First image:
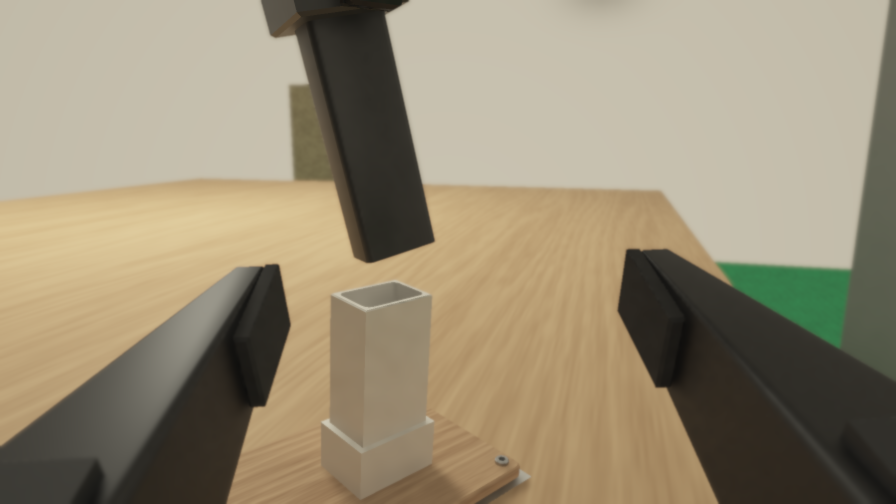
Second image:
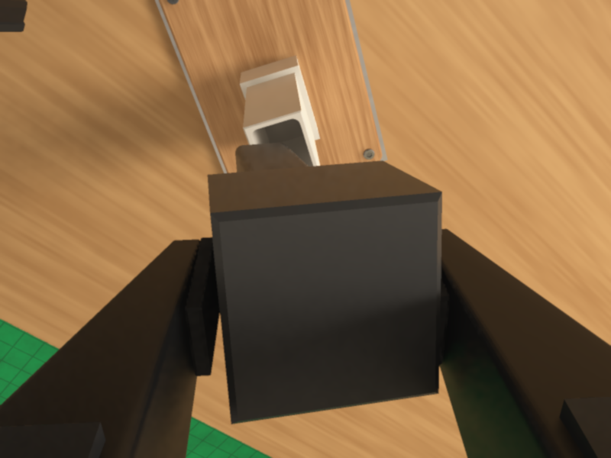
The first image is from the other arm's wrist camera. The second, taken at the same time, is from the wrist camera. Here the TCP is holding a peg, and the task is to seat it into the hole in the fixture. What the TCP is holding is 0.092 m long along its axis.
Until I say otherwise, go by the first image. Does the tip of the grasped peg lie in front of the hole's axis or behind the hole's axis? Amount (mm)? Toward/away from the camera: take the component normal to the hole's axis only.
in front, 5.7 mm
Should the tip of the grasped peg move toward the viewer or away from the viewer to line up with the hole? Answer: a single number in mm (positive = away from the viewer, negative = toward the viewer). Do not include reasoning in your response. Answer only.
5.7
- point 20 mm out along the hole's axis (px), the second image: (287, 184)
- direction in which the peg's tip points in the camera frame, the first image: [0.20, 0.94, 0.26]
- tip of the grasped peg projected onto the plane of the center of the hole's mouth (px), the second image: (263, 160)
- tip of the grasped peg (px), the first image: (394, 249)
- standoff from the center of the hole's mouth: 15.8 mm
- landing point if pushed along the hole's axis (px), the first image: (392, 300)
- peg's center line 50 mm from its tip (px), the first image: (351, 73)
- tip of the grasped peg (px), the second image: (263, 181)
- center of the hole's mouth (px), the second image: (284, 157)
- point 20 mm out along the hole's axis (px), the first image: (383, 230)
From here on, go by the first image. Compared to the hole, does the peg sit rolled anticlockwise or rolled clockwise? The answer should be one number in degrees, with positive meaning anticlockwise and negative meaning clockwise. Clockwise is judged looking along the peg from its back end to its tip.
-15
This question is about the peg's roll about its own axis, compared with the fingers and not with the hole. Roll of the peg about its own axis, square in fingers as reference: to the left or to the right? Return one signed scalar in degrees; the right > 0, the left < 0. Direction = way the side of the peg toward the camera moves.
1
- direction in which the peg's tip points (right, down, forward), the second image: [-0.17, -0.27, 0.95]
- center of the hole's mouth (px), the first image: (382, 293)
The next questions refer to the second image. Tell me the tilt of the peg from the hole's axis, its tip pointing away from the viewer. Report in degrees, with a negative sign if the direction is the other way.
14
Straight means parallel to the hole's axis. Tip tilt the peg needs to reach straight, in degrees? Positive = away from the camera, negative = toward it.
-14°
